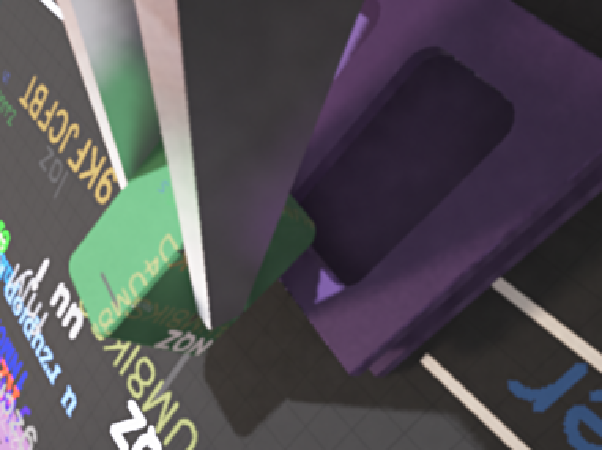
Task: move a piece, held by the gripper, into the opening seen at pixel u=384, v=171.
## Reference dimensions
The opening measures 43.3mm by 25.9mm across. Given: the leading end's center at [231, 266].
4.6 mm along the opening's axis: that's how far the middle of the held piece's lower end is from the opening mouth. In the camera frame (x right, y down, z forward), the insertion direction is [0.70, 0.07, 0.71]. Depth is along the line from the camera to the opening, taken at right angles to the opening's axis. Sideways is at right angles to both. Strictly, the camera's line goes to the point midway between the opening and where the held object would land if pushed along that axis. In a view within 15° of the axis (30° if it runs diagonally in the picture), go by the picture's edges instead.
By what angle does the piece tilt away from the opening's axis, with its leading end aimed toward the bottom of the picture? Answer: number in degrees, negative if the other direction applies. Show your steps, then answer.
Leading end at [231, 266]
20 mm back along its center line: [170, 242]
If it were straight, that would be at [167, 252]
The difference has a component of 10.0 px toward the top of the picture
At about 4.97 px/mm, that's 10.0 / 4.97 = 2.0 mm
Its back end leans asin(2.0 / 20) = 6° that way, so its leading end points toward the bottom of the picture
=> 6
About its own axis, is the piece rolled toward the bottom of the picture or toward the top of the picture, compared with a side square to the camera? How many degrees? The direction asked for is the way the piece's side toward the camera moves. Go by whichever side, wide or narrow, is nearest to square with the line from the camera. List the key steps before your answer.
Across its leading end, its midline runs from [177, 324] to [292, 200]
Square to the camera, that would run from [199, 346] to [264, 182]
So it's rolled about 28° toward the bottom of the picture
=> Down, 28 degrees
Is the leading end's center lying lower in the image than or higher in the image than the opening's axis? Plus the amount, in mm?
Lower, 28.3 mm
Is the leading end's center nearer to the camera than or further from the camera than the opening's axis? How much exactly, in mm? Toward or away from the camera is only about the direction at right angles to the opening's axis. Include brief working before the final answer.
Leading end at [231, 266], opening at [384, 171]
Gap along the axis ≈ 4.6 mm
Pushed straight in, it lands at [243, 269]
Its miss has a component of 95.2 px further from the camera
Scale that way ≈ 3.89 px/mm
Offset = 95.2 / 3.89 = 24.5 mm
=> Further, 24.5 mm
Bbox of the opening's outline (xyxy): [277, 35, 529, 297]
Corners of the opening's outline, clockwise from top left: [427, 35], [529, 114], [344, 297], [277, 213]
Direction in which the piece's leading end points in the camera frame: [0.67, 0.17, 0.72]
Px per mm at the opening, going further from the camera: 4.6
